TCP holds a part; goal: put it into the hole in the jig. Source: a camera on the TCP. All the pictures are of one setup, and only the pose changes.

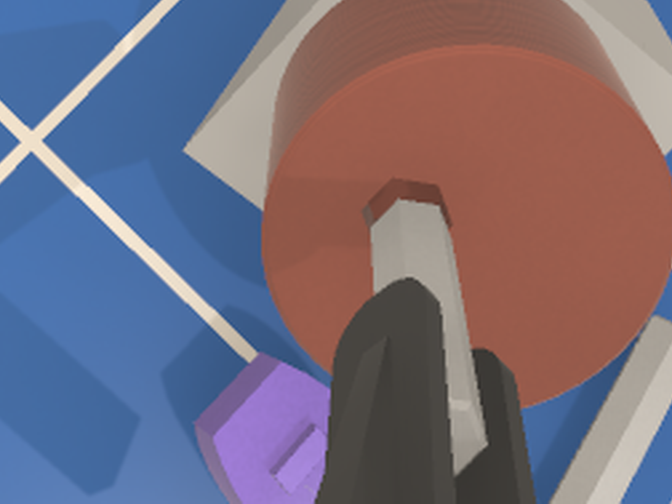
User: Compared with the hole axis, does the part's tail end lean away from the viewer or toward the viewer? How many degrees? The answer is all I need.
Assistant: 0 degrees
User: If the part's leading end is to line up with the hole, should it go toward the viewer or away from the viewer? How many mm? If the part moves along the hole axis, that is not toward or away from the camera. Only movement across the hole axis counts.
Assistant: 0.0 mm
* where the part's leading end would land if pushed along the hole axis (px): (409, 217)

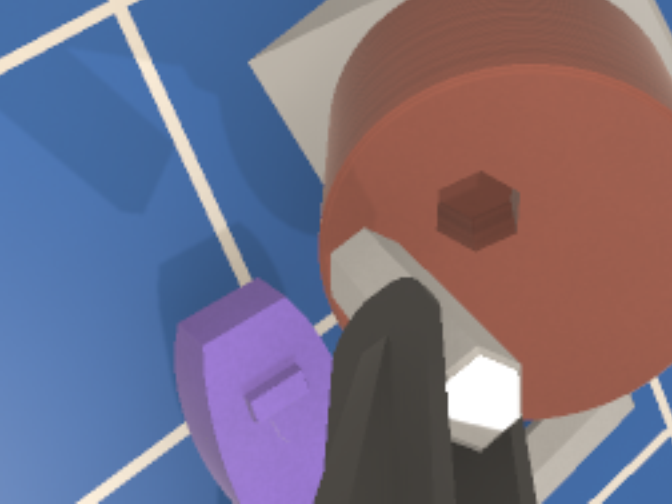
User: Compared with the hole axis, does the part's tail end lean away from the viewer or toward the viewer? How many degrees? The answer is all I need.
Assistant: toward, 14 degrees
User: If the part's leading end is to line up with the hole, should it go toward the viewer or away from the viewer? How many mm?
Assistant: toward, 2.9 mm
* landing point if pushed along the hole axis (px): (364, 238)

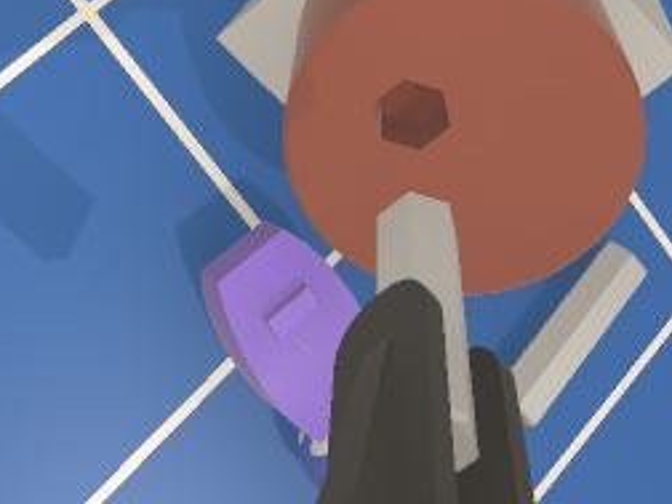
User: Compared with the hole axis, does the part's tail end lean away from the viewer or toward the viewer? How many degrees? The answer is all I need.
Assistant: 0 degrees
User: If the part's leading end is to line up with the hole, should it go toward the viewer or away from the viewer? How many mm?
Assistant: 0.0 mm
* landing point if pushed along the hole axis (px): (412, 115)

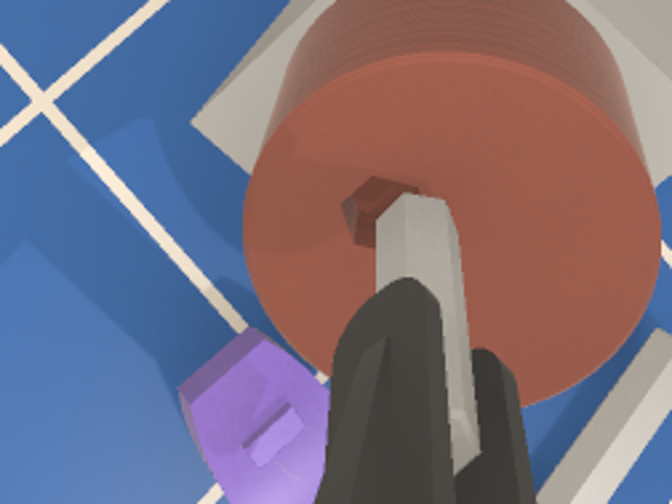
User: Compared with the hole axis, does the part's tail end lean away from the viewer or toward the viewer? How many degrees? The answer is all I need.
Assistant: 0 degrees
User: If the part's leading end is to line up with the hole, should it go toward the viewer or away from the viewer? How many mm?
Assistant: away, 1.4 mm
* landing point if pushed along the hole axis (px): (418, 209)

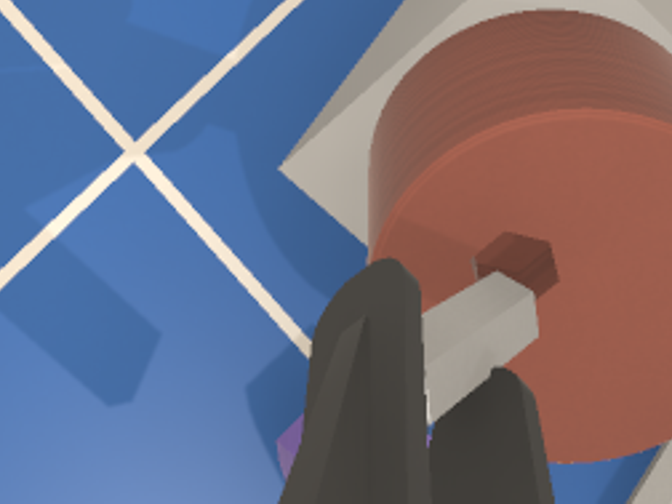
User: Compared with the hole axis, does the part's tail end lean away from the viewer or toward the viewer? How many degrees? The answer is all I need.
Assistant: toward, 28 degrees
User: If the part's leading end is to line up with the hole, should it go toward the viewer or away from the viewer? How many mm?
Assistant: toward, 1.7 mm
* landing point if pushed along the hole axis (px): (498, 285)

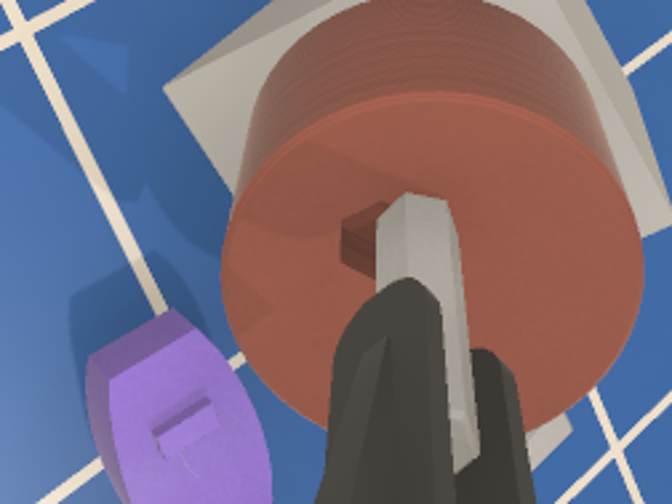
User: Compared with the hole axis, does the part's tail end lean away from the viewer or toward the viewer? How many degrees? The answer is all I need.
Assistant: 0 degrees
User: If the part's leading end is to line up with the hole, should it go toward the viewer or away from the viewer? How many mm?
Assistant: away, 2.4 mm
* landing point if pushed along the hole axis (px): (417, 223)
